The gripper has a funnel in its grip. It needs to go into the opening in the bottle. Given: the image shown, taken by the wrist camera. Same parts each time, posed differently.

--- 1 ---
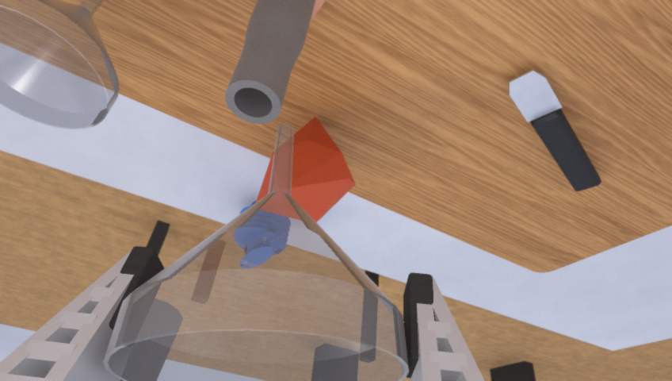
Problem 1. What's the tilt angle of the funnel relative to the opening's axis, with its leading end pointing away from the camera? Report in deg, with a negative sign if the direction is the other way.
2

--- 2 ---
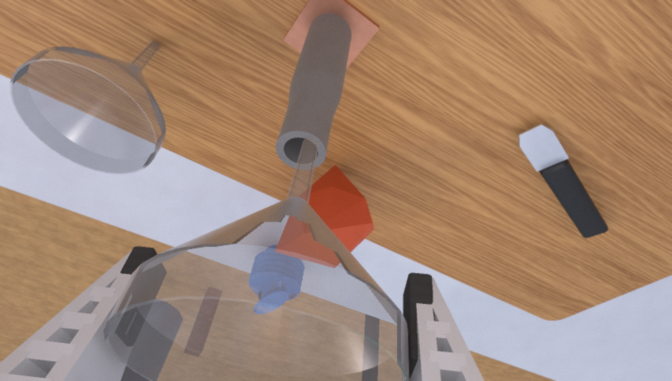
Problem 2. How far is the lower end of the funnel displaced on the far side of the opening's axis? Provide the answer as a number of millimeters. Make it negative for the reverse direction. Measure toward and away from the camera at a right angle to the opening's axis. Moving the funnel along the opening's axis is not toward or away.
-10
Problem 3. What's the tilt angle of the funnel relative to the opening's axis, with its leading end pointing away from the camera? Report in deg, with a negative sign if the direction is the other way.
0

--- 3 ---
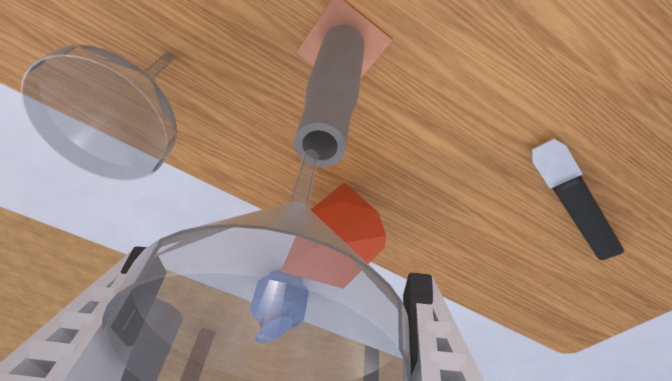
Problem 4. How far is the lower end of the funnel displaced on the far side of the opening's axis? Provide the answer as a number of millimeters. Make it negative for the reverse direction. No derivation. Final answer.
1
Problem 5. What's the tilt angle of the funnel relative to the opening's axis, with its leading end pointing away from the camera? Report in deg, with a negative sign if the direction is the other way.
0

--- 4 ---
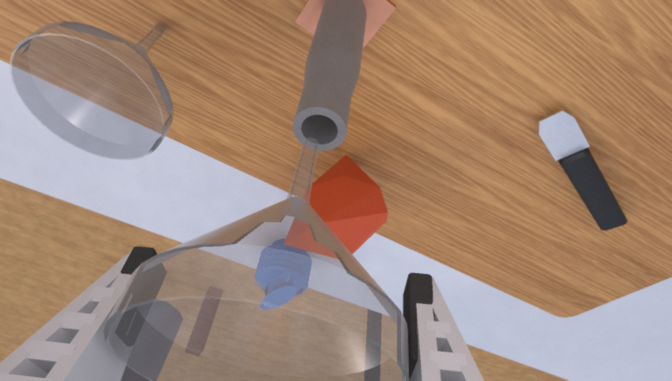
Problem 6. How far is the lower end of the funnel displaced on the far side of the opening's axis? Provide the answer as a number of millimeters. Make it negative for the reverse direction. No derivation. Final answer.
2
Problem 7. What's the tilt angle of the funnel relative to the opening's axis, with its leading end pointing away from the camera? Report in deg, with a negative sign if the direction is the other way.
0

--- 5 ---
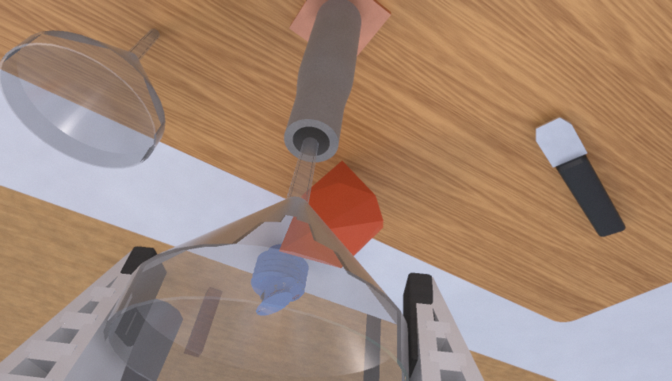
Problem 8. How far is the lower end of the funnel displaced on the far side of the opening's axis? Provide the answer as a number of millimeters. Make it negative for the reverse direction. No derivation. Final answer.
0
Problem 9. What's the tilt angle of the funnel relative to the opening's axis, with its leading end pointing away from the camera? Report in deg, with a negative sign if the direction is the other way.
0

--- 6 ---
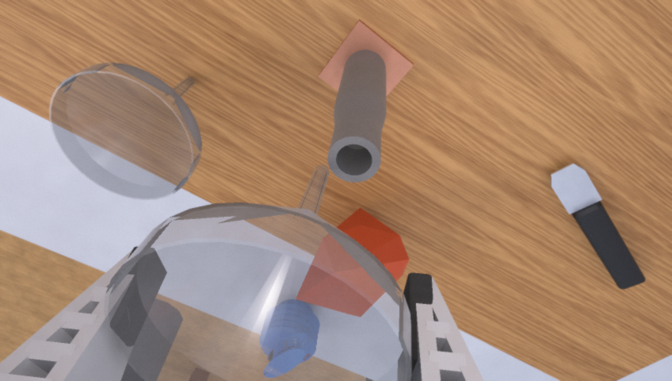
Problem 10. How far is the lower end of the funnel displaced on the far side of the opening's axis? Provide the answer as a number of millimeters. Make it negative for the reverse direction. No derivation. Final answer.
5
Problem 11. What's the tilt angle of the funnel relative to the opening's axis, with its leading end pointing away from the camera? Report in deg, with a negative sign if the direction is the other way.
1

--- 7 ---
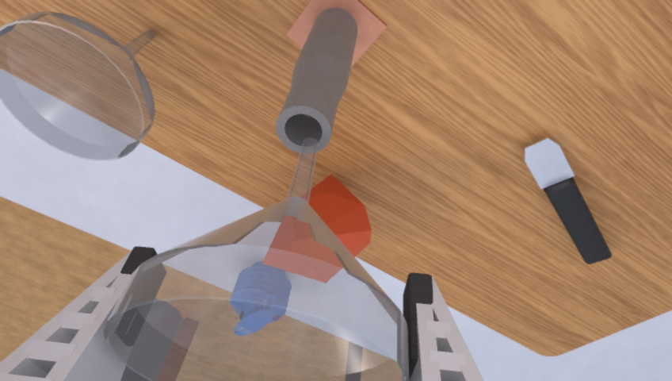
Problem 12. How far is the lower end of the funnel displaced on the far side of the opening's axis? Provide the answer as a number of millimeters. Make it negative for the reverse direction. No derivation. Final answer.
3
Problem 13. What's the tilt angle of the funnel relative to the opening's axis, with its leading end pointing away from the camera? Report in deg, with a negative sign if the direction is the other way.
-5

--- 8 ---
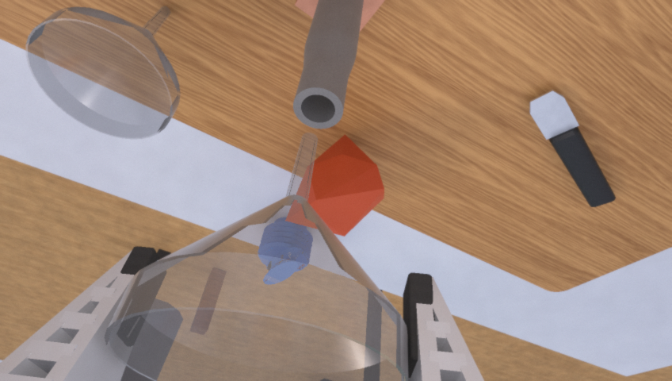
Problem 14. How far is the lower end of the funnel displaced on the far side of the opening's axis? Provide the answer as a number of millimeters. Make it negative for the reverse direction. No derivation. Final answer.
-2
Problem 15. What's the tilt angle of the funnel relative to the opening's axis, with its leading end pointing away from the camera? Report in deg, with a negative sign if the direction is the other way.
0
